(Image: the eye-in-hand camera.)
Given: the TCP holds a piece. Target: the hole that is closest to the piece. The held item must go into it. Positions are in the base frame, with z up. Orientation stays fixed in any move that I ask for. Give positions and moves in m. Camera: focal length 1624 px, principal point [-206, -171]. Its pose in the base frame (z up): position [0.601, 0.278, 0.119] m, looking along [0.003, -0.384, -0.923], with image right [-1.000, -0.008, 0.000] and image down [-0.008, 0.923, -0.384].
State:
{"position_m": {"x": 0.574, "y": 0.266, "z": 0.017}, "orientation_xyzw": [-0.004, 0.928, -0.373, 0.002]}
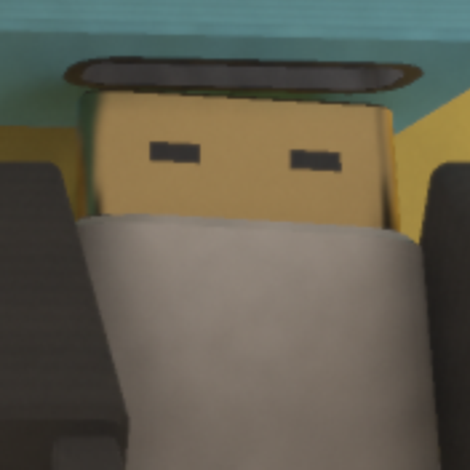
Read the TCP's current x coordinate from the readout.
0.574
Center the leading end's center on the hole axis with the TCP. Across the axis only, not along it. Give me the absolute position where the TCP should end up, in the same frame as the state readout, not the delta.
{"x": 0.574, "y": 0.266, "z": 0.019}
